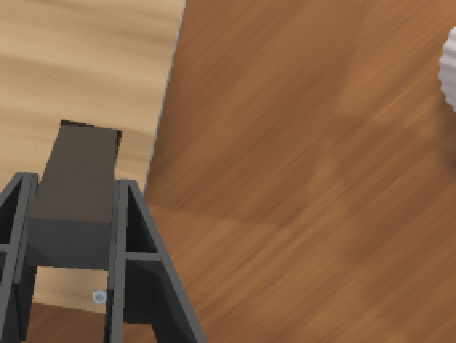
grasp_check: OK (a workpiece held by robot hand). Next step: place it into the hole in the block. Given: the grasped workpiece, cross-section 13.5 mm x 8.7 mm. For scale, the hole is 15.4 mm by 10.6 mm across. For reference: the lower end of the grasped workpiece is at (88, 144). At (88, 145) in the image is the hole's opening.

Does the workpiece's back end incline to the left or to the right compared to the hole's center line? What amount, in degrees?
0°

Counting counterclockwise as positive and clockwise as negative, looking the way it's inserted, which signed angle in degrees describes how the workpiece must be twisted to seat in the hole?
-7°

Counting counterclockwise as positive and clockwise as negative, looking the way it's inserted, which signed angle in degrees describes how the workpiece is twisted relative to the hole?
7°

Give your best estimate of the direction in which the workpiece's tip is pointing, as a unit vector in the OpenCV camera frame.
[-0.02, -0.42, 0.91]

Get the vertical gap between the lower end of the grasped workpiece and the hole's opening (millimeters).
3.2

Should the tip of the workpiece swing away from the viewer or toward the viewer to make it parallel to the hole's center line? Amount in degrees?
0°

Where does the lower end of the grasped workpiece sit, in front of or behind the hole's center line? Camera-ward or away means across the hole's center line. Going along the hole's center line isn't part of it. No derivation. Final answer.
In front

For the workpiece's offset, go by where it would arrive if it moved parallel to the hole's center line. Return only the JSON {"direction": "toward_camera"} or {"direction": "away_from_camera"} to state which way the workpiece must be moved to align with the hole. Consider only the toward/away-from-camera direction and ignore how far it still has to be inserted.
{"direction": "away_from_camera"}

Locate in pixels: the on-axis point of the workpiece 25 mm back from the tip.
(81, 178)

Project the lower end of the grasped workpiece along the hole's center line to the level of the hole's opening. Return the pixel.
(88, 140)

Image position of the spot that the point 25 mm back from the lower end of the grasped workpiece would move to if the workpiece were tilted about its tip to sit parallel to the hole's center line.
(81, 178)
